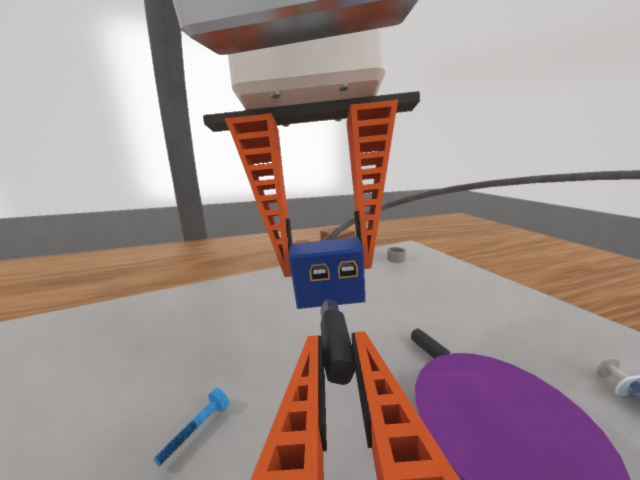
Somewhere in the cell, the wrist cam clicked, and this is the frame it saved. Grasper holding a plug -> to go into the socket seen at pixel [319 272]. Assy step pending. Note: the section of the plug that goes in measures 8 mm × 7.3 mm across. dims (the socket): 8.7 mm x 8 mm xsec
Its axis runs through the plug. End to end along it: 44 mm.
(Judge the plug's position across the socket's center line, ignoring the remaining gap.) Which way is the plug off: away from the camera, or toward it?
away

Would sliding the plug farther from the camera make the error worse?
Yes

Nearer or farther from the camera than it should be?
farther

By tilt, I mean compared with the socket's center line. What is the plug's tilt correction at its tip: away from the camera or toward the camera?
The tip needs 3° toward the camera.

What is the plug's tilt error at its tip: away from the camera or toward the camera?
The tip is off by 3° away from the camera.

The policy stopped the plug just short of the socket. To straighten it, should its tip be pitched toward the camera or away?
Its tip should be pitched toward the camera.

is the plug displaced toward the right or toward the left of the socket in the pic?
toward the right

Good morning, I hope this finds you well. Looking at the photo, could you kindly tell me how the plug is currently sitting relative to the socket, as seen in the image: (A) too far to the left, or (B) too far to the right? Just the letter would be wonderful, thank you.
B

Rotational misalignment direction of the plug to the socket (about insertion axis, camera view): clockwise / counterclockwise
clockwise

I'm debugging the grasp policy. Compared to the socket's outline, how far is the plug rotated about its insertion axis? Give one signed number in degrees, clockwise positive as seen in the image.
23°

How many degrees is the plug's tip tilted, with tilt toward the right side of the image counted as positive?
-2°
